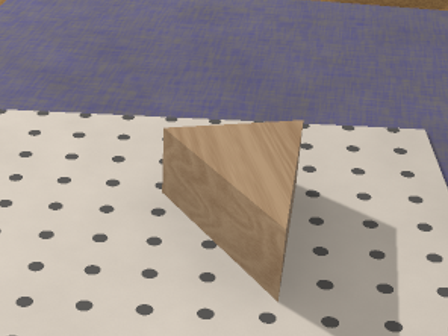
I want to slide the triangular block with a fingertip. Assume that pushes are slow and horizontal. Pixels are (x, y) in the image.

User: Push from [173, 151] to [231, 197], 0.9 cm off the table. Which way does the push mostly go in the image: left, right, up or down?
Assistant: right

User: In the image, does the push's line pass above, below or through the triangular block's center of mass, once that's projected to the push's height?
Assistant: Through it

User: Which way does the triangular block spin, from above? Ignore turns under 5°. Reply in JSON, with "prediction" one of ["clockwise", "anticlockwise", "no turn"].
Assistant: {"prediction": "no turn"}
